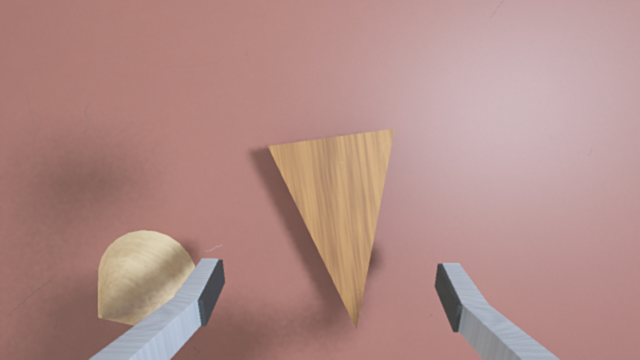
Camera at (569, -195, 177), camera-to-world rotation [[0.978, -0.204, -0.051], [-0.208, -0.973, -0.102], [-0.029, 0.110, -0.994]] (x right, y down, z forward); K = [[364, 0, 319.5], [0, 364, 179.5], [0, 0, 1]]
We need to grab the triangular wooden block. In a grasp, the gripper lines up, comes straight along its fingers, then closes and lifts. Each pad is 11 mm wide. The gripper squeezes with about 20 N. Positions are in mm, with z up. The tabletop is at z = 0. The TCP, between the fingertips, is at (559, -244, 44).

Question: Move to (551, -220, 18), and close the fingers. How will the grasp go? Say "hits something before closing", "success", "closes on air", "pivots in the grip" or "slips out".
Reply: success
